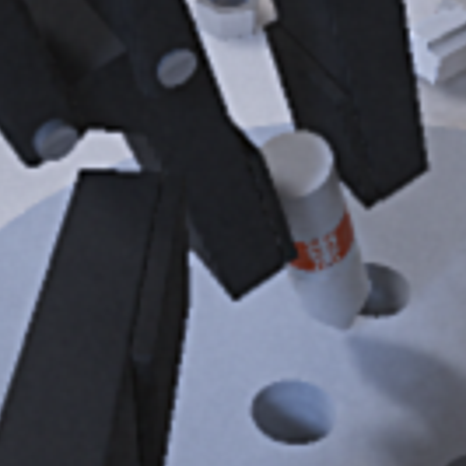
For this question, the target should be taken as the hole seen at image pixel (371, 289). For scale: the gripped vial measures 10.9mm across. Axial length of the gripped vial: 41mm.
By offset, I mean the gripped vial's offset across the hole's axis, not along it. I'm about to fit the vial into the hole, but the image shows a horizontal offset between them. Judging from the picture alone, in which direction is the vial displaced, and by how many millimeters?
Left, 4 mm.

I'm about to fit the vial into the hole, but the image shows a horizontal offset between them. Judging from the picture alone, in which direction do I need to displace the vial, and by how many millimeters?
Right, 4 mm.

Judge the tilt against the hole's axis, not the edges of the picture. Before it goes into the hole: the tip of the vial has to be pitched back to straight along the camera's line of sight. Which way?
Toward the lens

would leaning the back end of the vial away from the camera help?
yes

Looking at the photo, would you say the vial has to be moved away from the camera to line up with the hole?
Yes
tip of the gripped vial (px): (343, 323)
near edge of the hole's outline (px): (368, 317)
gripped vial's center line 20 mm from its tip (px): (319, 251)
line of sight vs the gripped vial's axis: 32 degrees
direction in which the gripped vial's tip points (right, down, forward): [0.22, 0.62, 0.76]
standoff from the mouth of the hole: 2 mm
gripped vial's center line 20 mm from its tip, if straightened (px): (355, 222)
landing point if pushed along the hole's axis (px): (342, 334)
